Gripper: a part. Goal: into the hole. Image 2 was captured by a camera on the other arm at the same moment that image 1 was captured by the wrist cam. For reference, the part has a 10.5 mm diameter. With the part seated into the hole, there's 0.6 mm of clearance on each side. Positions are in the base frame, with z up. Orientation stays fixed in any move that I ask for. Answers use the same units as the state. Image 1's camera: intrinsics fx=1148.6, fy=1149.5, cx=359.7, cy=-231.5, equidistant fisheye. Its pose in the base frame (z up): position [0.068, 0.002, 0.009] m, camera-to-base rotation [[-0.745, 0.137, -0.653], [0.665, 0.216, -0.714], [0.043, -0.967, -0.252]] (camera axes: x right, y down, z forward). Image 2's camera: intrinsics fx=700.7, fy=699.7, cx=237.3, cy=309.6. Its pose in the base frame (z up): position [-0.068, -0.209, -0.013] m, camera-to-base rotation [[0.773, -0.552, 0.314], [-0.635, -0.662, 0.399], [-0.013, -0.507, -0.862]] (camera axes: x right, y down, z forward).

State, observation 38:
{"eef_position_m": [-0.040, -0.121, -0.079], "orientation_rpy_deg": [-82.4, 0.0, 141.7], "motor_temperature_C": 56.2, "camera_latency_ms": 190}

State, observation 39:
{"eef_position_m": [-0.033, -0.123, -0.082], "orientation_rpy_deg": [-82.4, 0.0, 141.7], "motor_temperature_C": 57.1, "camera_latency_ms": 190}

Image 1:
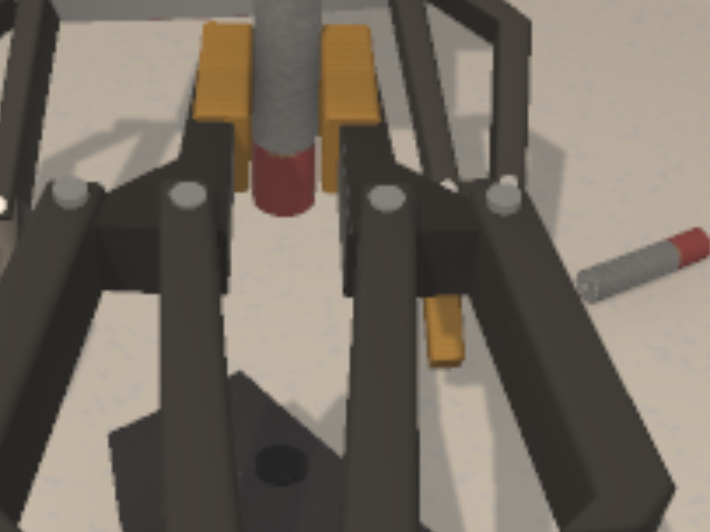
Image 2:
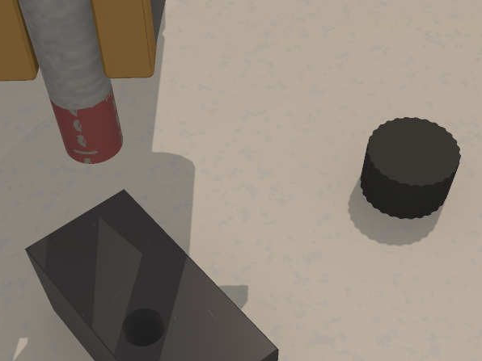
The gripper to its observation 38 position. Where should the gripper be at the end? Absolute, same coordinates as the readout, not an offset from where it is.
[-0.040, -0.121, -0.079]
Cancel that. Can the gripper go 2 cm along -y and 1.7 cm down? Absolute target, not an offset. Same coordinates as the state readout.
[-0.033, -0.143, -0.099]
